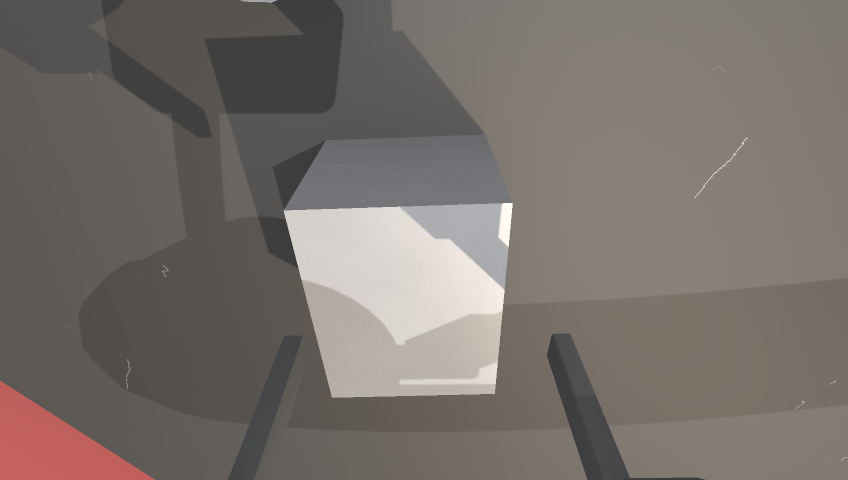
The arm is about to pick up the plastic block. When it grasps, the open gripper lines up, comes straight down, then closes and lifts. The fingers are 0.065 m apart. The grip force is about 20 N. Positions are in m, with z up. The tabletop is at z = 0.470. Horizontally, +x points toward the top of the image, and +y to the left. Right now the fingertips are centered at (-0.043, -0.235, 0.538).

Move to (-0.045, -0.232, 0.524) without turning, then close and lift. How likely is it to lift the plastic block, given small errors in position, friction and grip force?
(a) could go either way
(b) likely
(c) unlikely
a

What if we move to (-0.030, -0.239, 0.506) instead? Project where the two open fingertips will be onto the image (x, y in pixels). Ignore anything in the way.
(335, 242) and (540, 240)

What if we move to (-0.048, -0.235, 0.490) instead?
(339, 258) and (513, 257)

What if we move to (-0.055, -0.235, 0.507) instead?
(333, 303) and (519, 302)

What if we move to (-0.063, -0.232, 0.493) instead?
(334, 296) and (501, 294)

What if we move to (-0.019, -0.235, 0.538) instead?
(289, 276) and (566, 273)

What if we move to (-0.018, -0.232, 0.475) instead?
(329, 167) and (508, 165)

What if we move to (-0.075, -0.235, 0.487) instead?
(347, 307) and (503, 305)
